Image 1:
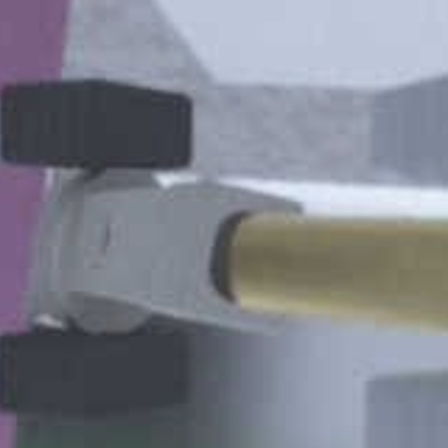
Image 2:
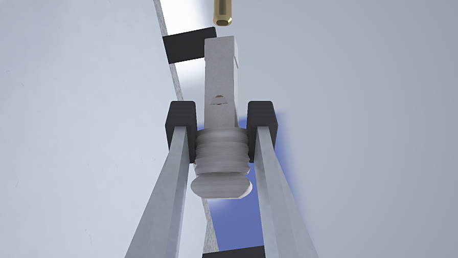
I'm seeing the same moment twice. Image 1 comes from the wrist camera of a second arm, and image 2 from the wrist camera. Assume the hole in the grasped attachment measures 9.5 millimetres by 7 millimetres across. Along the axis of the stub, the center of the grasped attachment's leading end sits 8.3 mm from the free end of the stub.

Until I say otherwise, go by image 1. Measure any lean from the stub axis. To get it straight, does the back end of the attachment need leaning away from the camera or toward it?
Toward the camera

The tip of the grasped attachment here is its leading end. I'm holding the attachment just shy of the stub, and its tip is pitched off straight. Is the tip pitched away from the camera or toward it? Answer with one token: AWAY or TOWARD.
TOWARD

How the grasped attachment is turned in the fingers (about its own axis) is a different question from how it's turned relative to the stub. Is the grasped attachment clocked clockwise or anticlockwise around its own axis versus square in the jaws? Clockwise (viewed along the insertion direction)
anticlockwise

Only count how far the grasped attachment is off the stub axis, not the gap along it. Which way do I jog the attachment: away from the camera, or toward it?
toward

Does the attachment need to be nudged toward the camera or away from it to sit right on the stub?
Toward it

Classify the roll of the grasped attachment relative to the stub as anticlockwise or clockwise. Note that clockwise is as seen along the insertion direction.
anticlockwise
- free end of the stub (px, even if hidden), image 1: (249, 262)
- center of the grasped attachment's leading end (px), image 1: (243, 257)
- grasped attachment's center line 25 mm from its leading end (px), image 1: (163, 252)
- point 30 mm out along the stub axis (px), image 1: (92, 251)
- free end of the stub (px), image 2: (222, 22)
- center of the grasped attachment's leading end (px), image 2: (221, 44)
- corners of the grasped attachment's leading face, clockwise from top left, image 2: (204, 38), (234, 34), (238, 49), (210, 52)
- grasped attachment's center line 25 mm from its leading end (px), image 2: (221, 92)
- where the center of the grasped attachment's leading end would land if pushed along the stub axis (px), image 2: (222, 31)
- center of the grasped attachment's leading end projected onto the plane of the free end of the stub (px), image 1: (294, 260)

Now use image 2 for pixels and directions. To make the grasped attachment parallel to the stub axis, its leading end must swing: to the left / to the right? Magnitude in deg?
1° right

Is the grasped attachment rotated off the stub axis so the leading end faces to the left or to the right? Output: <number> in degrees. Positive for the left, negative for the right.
+1
